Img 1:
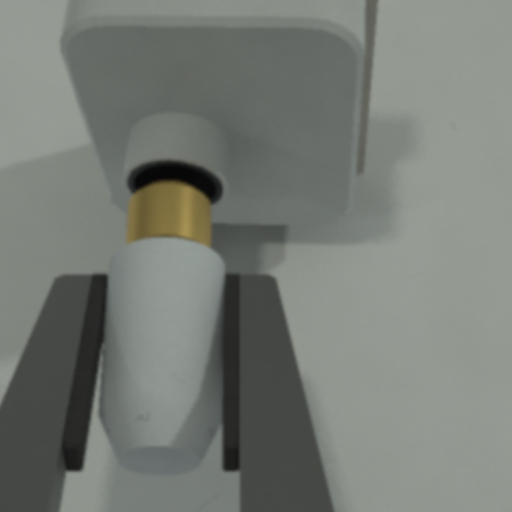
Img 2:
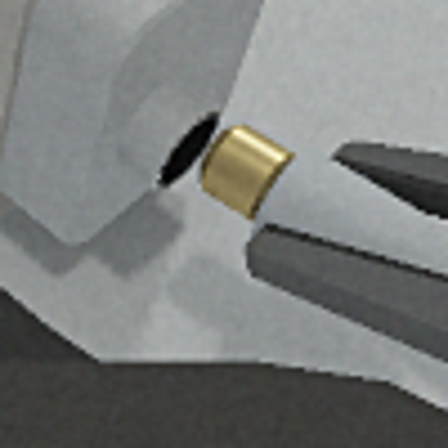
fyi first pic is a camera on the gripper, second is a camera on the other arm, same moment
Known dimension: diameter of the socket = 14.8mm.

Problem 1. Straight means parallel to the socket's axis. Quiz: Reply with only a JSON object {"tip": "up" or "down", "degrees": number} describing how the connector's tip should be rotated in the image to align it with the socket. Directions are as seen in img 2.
{"tip": "up", "degrees": 5}
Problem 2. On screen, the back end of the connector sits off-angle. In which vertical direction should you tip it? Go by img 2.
Down
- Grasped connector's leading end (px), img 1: [170, 197]
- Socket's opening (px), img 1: [175, 186]
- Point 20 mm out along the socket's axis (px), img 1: [163, 289]
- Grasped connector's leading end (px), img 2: [214, 151]
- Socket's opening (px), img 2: [188, 150]
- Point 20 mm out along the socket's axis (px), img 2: [278, 218]
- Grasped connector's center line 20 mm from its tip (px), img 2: [313, 212]
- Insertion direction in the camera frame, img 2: [-0.69, -0.58, 0.44]
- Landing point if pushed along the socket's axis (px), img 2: [193, 136]
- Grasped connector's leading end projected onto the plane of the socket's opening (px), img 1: [172, 174]
